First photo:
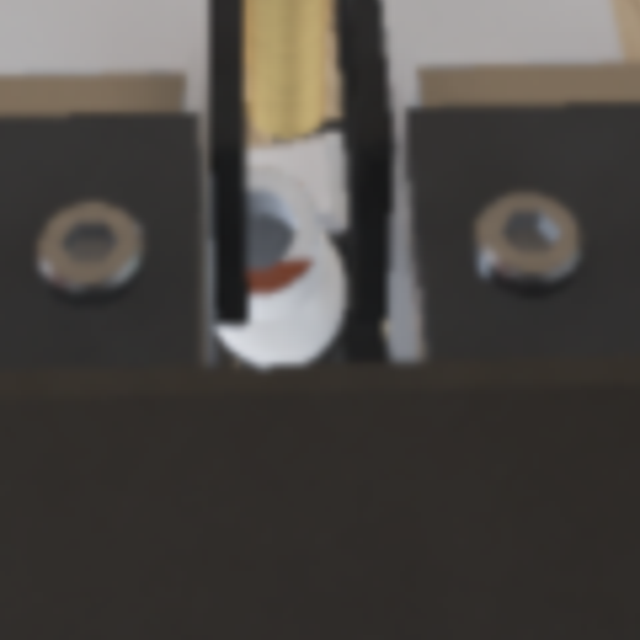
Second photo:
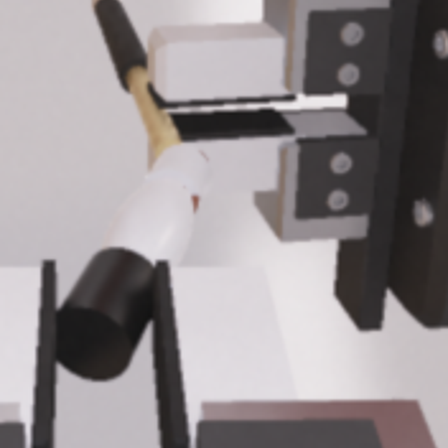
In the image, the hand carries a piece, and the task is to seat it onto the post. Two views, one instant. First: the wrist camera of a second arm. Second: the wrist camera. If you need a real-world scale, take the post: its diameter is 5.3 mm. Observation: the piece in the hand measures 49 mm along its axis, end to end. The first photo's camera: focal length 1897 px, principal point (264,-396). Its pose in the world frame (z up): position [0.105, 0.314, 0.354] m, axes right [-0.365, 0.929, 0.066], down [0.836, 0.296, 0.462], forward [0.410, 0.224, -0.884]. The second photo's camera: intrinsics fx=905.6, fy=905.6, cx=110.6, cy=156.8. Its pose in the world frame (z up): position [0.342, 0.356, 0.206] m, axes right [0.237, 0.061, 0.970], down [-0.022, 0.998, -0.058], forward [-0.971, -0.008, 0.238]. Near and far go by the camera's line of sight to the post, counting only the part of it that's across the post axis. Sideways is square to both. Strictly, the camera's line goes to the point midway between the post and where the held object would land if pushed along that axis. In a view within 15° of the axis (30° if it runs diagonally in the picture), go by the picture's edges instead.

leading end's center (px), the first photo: (256,229)
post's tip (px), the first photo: (286,106)
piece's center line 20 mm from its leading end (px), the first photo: (273,283)
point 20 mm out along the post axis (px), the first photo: (286,280)
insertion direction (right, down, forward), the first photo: [-0.01, -0.81, -0.59]
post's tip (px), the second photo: (170,153)
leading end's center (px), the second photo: (184,169)
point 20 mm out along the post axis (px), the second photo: (189,198)
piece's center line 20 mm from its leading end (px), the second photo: (152,228)
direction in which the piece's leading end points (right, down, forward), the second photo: [0.30, -0.42, 0.86]
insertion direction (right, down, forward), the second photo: [-0.09, -0.37, 0.93]
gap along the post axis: 13.2 mm
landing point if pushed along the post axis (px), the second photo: (172,141)
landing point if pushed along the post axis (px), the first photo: (254,110)
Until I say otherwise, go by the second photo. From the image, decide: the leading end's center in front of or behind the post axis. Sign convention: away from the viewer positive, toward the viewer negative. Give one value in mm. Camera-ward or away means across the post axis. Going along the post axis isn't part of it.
-1.9
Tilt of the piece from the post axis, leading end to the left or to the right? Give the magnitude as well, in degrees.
22.9° right
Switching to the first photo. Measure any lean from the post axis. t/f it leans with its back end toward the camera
false
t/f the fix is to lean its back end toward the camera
true
